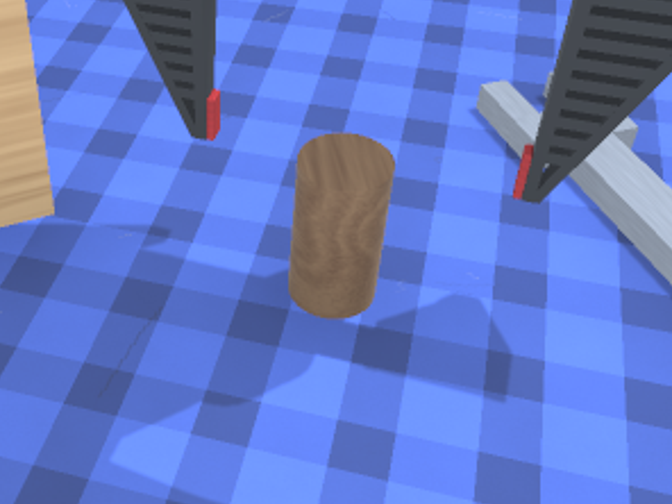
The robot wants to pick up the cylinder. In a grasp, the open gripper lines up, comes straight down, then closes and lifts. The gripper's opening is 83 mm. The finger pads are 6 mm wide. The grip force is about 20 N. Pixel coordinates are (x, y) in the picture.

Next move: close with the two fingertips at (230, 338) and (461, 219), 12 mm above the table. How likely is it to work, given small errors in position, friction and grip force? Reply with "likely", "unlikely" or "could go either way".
could go either way
